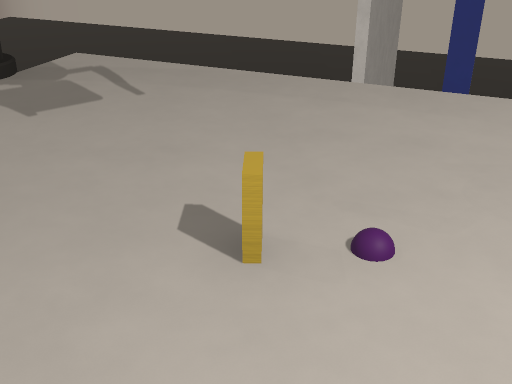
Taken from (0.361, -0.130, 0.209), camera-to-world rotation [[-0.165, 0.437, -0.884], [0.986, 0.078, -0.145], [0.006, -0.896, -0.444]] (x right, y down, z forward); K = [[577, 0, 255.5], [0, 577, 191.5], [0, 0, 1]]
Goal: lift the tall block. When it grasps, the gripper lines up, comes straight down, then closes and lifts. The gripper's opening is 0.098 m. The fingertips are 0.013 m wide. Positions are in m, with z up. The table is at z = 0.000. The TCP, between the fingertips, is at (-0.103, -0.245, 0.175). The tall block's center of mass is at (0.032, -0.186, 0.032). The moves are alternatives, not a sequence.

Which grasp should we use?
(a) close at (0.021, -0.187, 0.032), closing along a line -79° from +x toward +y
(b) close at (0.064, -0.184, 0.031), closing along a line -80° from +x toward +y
(a)

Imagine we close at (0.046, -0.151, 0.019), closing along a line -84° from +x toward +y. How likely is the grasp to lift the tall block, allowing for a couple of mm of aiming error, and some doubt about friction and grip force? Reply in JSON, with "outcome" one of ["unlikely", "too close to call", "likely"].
{"outcome": "unlikely"}

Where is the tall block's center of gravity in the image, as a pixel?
(252, 207)

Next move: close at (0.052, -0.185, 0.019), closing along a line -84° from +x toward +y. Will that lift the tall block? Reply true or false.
true

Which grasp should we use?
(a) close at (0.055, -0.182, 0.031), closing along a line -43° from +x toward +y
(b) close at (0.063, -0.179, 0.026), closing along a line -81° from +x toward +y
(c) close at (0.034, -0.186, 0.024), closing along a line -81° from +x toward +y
(c)
